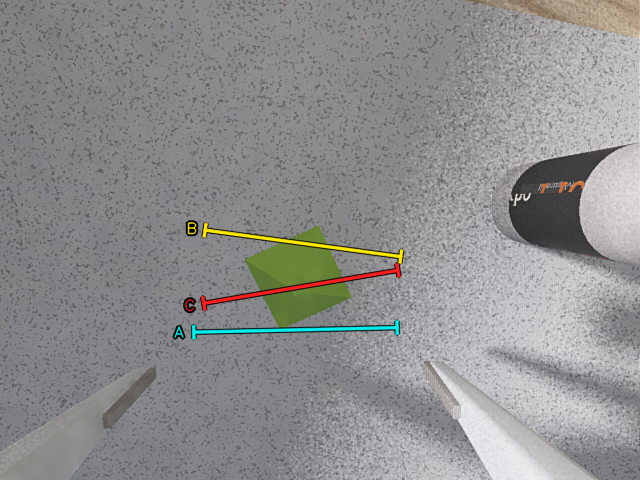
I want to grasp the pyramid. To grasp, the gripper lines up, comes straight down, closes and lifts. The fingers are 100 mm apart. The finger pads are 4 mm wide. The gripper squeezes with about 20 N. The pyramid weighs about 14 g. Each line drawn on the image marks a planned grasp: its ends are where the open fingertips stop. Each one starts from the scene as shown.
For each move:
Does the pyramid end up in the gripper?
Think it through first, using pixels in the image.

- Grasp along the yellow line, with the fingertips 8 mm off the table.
Open fingertips: [205, 230] and [400, 256]
Way in: clear.
The fingers overlap it by 1 mm from their tips.
They meet a corner or a slope.
That's too steep for friction to hold.
Answer: No

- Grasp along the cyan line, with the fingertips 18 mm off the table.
Open fingertips: [193, 332] and [397, 327]
Way in: clear.
Between the pads: nothing. They close 10 mm short of it.
Answer: No
